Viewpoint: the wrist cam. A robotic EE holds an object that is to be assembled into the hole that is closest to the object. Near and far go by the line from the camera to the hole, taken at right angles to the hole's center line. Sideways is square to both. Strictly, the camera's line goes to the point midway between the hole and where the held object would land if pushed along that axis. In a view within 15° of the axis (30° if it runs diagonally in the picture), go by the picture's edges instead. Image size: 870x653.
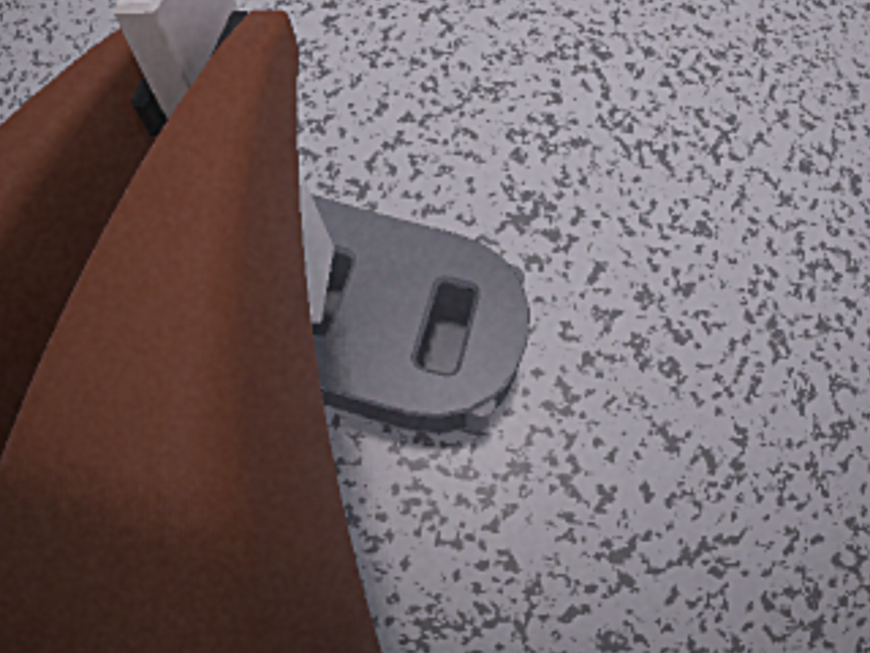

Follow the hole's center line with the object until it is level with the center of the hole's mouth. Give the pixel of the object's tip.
(321, 299)
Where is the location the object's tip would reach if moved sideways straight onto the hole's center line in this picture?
(314, 272)
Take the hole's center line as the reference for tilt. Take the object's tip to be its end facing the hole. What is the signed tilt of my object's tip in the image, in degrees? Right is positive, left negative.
3°
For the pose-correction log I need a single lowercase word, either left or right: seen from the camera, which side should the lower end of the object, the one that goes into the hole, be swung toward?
left
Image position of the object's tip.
(314, 283)
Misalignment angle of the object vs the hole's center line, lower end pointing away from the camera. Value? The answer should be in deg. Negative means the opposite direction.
-6
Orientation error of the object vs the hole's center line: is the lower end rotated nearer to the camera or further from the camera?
Nearer
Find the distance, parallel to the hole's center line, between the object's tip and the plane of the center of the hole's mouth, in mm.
7.6 mm
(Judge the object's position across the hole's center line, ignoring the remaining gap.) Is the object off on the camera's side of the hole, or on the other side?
the camera's side
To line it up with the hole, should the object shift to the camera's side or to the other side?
the other side
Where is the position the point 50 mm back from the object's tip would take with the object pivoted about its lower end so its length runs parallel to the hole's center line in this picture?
(245, 102)
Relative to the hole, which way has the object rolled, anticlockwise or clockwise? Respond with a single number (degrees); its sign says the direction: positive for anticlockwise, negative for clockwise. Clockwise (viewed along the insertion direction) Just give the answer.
+11
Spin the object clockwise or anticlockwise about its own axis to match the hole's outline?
Clockwise
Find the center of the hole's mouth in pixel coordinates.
(321, 289)
